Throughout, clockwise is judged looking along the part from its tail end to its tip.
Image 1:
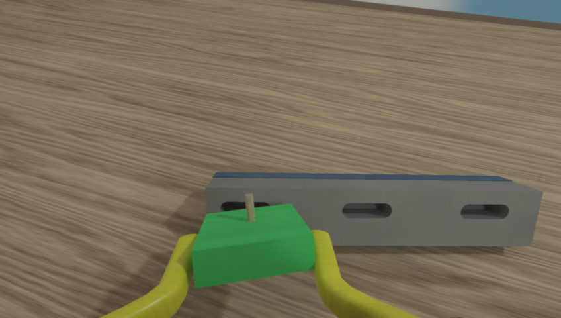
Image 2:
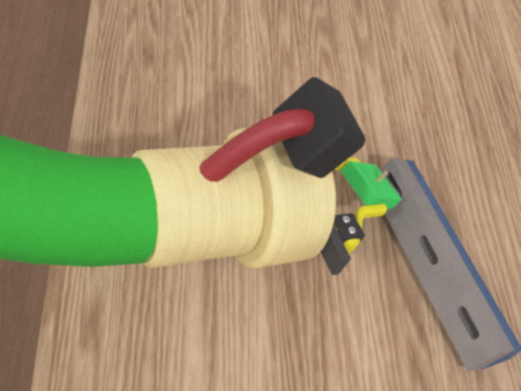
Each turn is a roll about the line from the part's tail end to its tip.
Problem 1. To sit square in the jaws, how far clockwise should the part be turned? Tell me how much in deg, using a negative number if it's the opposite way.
+3
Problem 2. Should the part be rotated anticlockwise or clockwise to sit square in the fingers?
Clockwise
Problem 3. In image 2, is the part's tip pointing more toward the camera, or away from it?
Away
